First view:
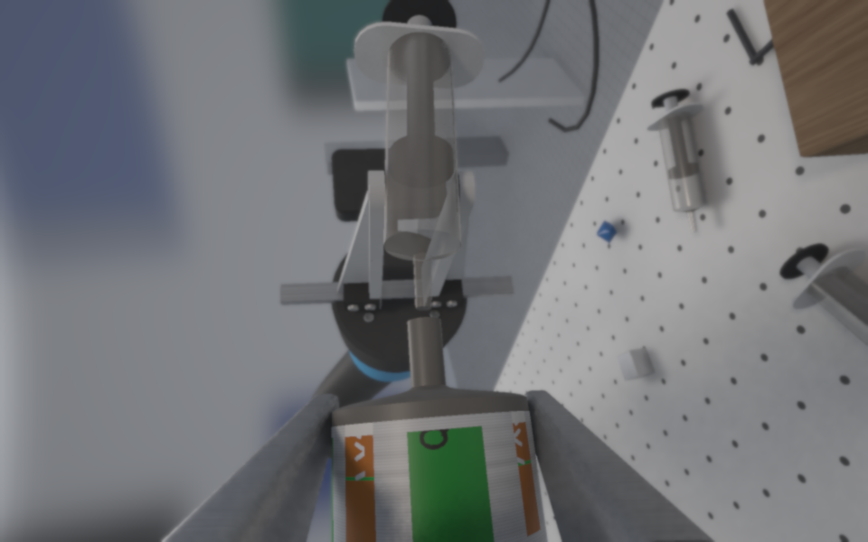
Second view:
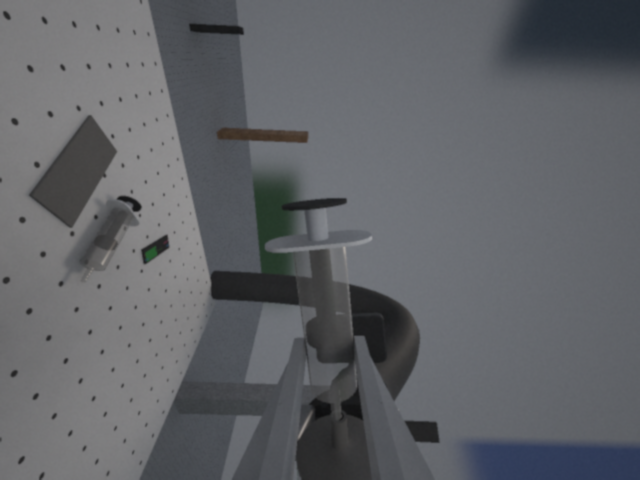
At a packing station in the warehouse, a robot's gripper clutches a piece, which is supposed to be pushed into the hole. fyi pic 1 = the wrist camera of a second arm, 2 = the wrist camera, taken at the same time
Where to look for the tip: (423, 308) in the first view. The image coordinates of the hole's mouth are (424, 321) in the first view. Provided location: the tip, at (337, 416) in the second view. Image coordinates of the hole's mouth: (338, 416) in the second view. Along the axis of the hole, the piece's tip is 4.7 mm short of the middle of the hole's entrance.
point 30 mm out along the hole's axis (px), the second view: (336, 363)
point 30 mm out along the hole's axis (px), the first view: (416, 214)
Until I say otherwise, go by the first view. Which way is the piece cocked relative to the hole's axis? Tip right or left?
left
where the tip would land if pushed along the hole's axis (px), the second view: (337, 425)
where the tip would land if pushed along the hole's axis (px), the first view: (424, 325)
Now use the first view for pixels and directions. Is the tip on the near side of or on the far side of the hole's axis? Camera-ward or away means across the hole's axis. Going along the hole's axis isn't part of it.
far side
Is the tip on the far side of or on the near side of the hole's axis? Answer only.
far side
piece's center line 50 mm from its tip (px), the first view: (421, 150)
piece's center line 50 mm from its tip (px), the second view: (326, 322)
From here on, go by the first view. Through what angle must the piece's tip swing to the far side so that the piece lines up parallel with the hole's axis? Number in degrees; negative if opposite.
1
